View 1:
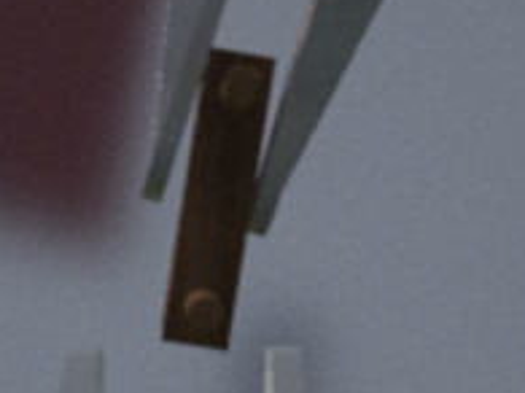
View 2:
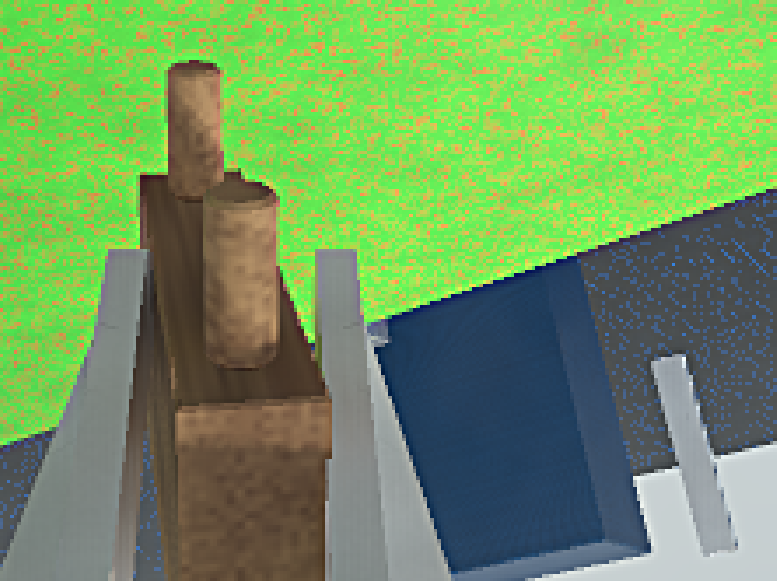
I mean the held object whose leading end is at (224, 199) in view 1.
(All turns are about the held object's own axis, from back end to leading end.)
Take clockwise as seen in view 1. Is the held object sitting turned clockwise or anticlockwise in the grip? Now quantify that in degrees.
Anticlockwise, 9 degrees
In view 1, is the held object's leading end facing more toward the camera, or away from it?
Toward
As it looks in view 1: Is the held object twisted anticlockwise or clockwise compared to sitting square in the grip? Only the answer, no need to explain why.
Anticlockwise
